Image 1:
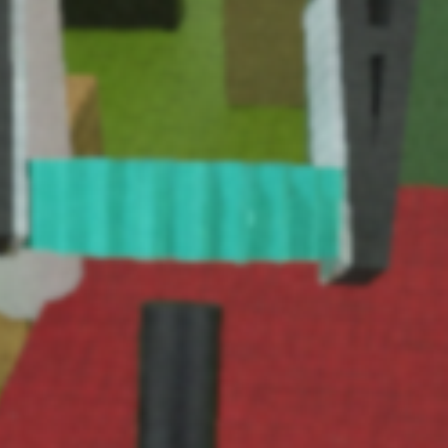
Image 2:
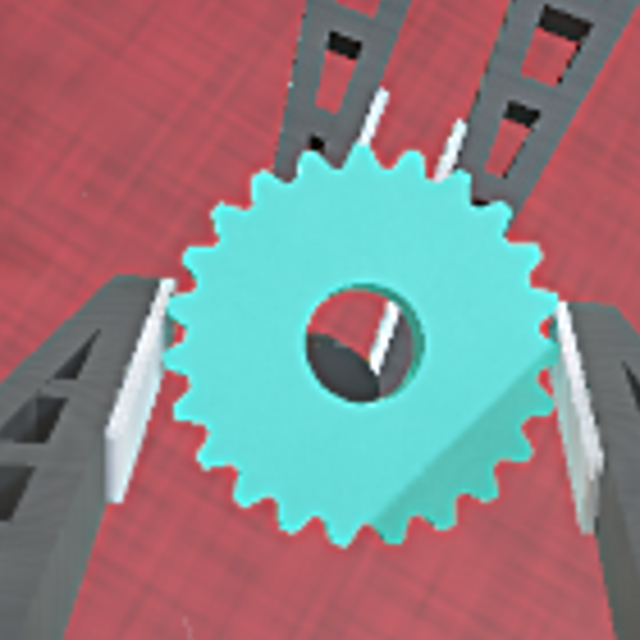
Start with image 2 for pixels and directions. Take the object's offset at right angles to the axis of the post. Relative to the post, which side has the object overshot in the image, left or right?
Right

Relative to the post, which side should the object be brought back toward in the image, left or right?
Left

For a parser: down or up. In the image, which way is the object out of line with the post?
up
